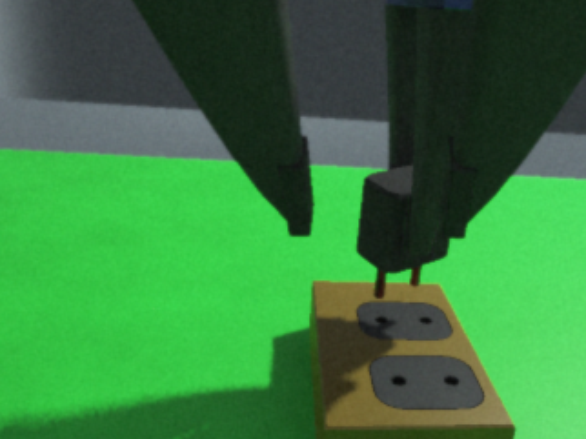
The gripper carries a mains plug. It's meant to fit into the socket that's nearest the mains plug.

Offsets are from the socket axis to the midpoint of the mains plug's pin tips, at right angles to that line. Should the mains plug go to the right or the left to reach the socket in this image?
The right
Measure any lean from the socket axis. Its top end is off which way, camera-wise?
Toward the camera.
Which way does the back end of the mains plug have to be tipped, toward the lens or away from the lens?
Away from the lens
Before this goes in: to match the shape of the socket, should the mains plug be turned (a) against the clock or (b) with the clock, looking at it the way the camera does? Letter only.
b
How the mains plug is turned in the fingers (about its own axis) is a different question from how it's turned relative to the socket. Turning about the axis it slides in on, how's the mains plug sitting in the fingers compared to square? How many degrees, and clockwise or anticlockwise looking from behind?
30 degrees anticlockwise
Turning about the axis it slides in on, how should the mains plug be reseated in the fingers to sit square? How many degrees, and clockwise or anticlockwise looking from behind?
30 degrees clockwise
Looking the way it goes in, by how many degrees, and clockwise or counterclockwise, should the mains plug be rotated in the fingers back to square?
It should be rotated 30° clockwise back to square.
